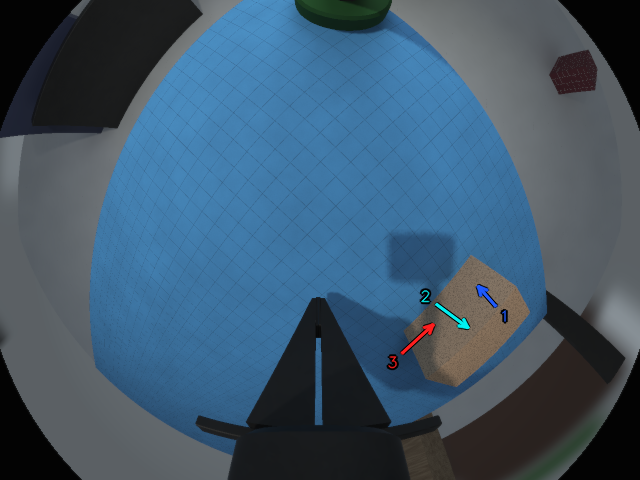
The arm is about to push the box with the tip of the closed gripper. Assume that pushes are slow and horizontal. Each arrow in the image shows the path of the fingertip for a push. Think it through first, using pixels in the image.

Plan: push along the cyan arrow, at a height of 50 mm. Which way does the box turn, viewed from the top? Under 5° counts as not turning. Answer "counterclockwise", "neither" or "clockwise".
Center of mass: [467, 324]
Path: [436, 304] to [467, 327]
The line of the push goes through the center of mass.
That leaves almost no lever to turn it.
Answer: neither
